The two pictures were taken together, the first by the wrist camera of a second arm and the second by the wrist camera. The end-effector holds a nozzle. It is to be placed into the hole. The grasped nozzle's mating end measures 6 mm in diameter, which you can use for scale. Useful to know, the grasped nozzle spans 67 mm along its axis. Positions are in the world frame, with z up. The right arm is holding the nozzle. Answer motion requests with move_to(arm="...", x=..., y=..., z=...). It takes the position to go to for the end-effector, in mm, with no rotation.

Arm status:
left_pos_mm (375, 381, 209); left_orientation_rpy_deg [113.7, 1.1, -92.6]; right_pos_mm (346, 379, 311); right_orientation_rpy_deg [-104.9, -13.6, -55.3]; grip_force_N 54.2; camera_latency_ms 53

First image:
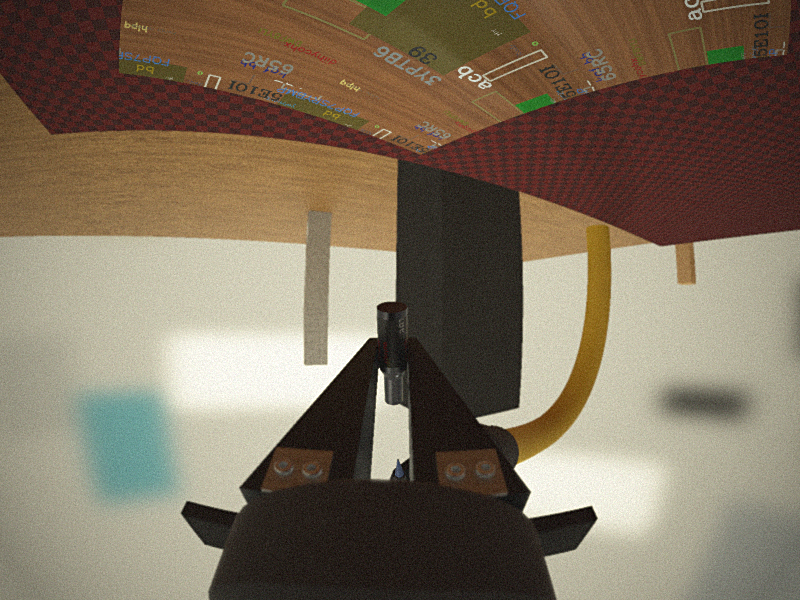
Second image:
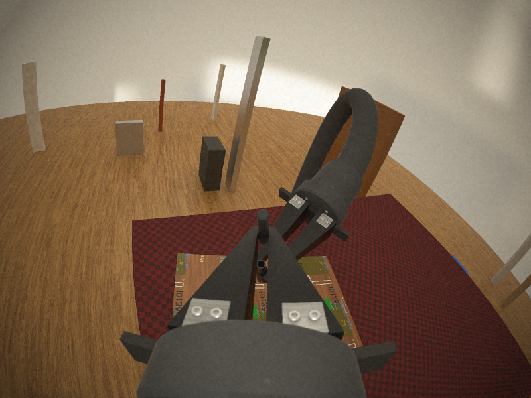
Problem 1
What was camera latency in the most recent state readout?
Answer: 53 ms
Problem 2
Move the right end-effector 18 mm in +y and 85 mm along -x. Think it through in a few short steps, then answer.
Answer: Now at (346, 379, 311)
Move by (-85, 18, 0)
x: 346 - 85 = 261
y: 379 + 18 = 397
z: 311 + 0 = 311
=> move_to(arm="right", x=261, y=397, z=311)
